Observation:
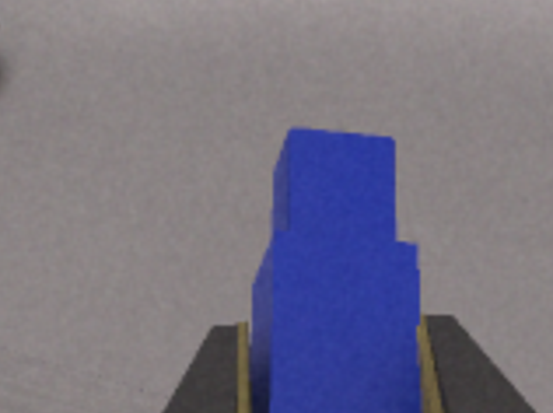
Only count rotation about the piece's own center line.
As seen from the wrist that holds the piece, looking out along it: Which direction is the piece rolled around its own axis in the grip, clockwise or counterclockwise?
clockwise
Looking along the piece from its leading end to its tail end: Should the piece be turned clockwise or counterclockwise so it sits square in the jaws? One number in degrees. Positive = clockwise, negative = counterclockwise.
13
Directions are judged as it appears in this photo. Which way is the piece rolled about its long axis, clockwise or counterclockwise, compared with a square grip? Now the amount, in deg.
clockwise, 13°
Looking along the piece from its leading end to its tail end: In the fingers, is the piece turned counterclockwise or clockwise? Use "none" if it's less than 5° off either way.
counterclockwise
